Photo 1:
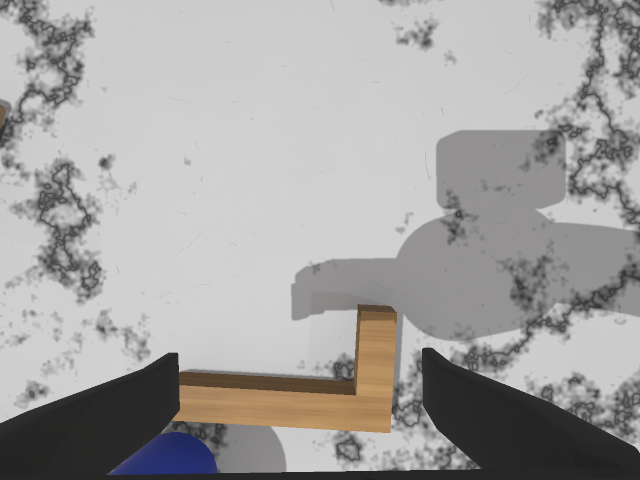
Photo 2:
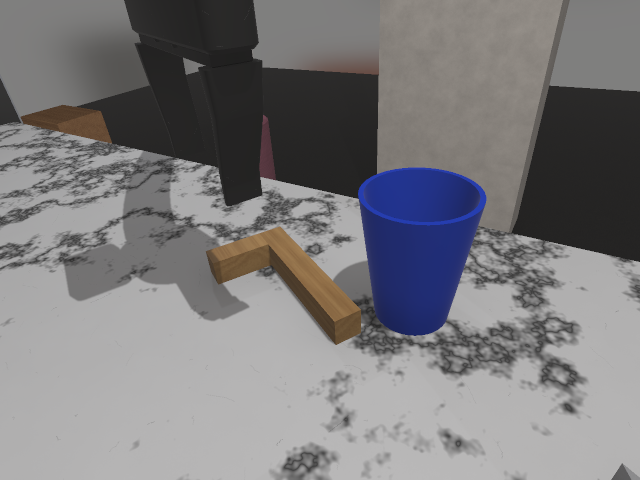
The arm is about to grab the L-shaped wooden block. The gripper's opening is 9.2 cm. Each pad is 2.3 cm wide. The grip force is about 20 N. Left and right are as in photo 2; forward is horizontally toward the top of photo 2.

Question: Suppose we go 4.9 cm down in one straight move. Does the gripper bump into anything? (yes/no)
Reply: no
